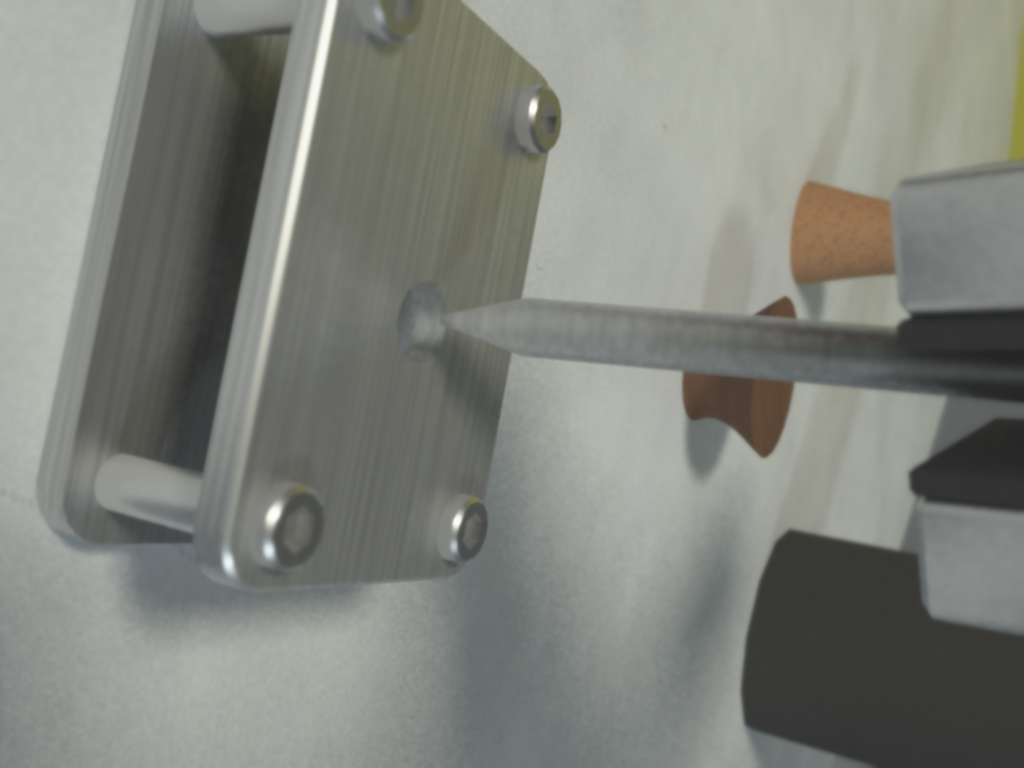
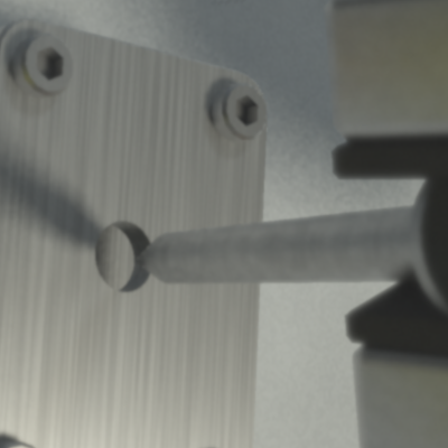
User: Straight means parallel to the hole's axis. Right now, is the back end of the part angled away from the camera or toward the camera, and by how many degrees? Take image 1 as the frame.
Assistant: Away from the camera, 13 degrees
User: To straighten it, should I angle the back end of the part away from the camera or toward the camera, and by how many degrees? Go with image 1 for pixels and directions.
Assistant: Toward the camera, 13 degrees
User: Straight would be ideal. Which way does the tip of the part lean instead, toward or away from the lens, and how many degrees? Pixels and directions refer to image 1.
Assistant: Toward the lens, 13°
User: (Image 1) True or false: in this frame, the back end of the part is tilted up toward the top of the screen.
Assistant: True
